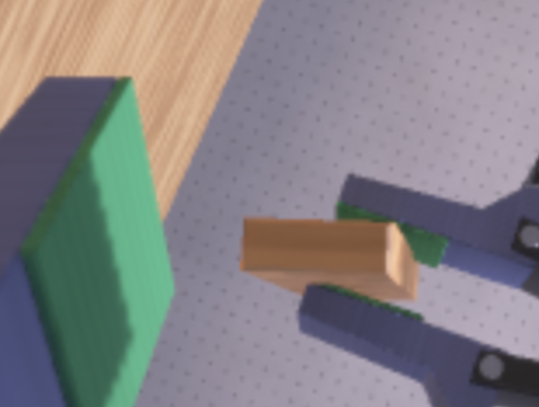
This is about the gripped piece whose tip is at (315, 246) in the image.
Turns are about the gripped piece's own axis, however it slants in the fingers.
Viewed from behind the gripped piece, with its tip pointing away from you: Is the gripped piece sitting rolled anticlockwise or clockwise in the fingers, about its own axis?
clockwise

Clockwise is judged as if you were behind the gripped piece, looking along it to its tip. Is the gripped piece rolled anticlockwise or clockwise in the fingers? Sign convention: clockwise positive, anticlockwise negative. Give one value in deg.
15

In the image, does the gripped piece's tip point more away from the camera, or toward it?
toward

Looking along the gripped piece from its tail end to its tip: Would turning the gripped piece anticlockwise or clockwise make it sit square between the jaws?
anticlockwise
